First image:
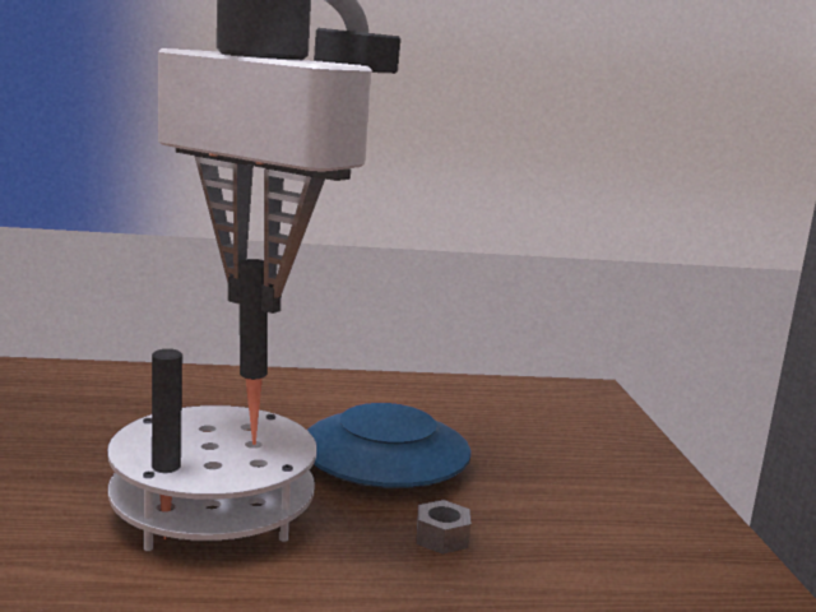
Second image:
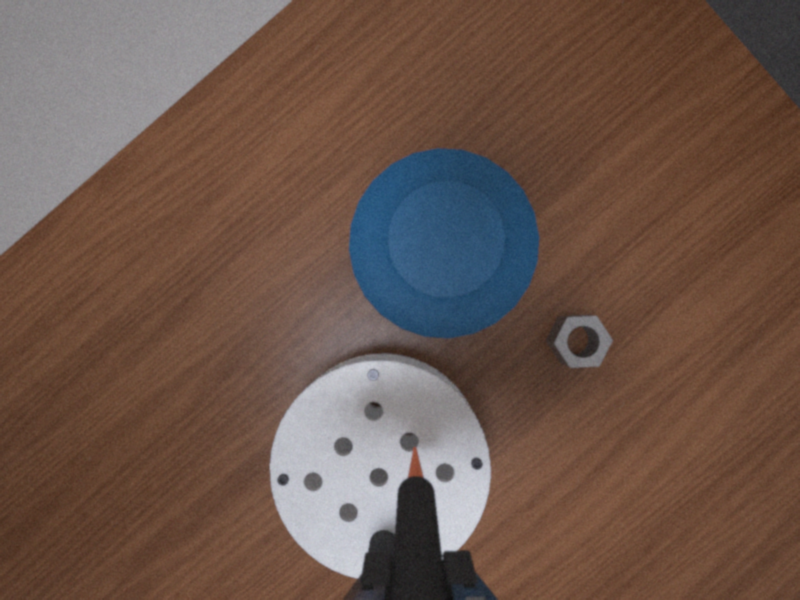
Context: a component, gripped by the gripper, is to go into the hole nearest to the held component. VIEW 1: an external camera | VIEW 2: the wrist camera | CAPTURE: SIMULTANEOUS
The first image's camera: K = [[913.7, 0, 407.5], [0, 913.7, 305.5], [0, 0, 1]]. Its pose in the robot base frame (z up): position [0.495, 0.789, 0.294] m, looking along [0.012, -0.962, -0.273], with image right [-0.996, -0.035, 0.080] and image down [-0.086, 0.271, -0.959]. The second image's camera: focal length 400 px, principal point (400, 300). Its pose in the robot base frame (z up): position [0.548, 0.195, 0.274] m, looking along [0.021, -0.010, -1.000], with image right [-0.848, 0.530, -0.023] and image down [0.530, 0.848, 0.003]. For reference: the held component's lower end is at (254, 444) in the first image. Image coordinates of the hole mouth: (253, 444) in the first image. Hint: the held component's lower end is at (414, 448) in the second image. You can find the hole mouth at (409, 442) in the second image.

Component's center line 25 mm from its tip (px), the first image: (254, 407)
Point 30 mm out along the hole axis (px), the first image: (255, 400)
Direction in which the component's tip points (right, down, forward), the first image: [-0.05, 0.95, 0.31]
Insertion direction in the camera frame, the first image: [-0.08, 0.96, 0.27]
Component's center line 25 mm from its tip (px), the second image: (415, 469)
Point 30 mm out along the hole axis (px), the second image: (409, 463)
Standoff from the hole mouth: 2.3 mm
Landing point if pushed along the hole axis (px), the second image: (414, 447)
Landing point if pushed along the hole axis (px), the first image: (254, 447)

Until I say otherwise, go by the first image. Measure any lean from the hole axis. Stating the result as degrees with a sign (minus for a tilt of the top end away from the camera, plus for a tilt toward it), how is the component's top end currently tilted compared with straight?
+2°

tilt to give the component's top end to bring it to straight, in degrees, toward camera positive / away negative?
-2°

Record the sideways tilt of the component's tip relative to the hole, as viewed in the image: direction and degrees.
Right, 2°

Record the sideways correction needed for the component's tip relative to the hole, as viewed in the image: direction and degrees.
Left, 2°

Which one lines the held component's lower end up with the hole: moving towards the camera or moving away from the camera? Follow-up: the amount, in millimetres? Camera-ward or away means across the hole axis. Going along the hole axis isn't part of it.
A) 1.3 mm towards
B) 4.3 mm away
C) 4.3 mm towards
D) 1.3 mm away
B

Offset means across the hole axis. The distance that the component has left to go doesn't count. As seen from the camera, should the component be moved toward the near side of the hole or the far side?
far

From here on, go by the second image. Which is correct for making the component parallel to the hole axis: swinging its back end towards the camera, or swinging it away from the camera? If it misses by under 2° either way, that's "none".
Towards

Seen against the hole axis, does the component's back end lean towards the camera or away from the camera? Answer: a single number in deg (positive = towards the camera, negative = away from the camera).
-3
